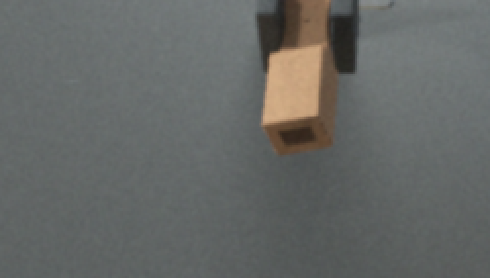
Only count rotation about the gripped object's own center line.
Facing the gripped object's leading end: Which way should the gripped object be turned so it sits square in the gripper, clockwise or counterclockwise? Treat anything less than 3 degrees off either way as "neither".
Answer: clockwise
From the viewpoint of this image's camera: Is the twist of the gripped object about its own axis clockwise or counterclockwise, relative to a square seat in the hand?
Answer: counterclockwise
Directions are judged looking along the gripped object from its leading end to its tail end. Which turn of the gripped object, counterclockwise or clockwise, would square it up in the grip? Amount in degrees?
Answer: clockwise, 16 degrees
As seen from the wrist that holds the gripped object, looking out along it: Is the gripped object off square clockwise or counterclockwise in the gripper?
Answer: clockwise
